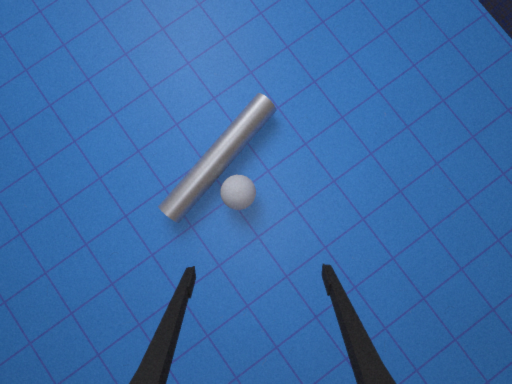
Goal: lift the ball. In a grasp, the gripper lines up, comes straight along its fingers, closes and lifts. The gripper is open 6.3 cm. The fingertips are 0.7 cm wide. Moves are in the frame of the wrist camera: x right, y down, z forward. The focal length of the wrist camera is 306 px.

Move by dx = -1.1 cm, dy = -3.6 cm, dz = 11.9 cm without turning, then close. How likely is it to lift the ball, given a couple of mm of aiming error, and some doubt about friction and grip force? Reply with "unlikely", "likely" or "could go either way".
could go either way

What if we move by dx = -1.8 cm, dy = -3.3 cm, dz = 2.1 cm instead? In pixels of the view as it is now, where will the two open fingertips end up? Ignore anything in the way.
(171, 204) and (282, 202)

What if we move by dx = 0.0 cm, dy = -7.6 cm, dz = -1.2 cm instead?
(190, 114) and (327, 111)
